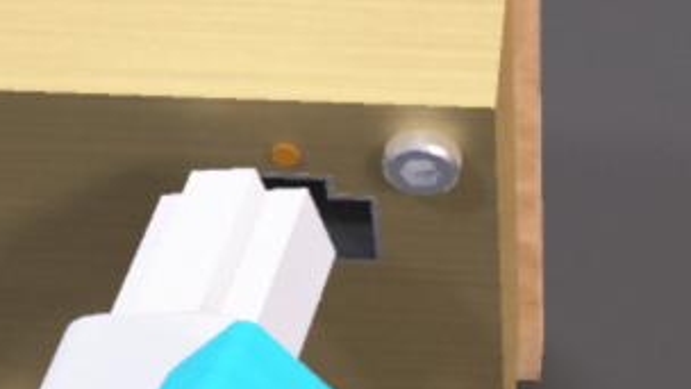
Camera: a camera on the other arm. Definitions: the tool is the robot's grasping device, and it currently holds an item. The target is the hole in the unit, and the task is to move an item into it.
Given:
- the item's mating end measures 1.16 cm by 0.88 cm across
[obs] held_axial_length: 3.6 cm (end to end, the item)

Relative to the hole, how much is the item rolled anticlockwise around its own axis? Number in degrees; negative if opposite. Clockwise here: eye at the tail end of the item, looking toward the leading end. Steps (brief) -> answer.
Across its leading end, its midline runs from [179, 224] to [322, 219]
Matched to the hole, that would run from [174, 210] to [326, 233]
So it's rolled about 15° anticlockwise
Answer: 15
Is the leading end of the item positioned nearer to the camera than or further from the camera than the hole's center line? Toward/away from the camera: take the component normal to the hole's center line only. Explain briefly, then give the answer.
Leading end at [250, 221], hole at [295, 227]
Gap along the axis ≈ 6.5 mm
Pushed straight in, it lands at [261, 155]
Its miss has a component of 64.7 px nearer to the camera
Scale that way ≈ 8.44 px/mm
Offset = 64.7 / 8.44 = 7.7 mm
Answer: Nearer
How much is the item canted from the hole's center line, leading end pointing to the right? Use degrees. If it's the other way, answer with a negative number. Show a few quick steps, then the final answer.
Leading end at [250, 221]
10 mm back along its center line: [210, 322]
If it were straight, that would be at [231, 329]
The difference has a component of 22.3 px to the left
At about 14.18 px/mm, that's 22.3 / 14.18 = 1.6 mm
Its tail end leans asin(1.6 / 10) = 9° that way, so its leading end points to the right
Answer: 9
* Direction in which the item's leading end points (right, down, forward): [0.22, -0.74, 0.64]
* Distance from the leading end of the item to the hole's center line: 8.4 mm
